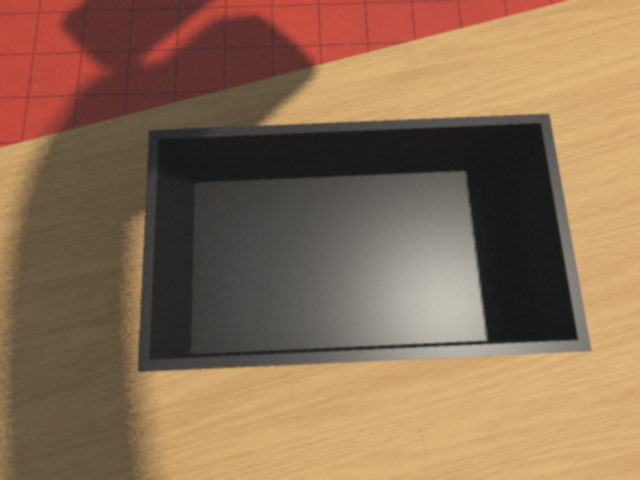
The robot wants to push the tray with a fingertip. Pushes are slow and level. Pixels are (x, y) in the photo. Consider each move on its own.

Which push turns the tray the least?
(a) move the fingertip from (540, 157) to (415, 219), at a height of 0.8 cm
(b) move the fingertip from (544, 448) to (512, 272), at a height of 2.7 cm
(a)
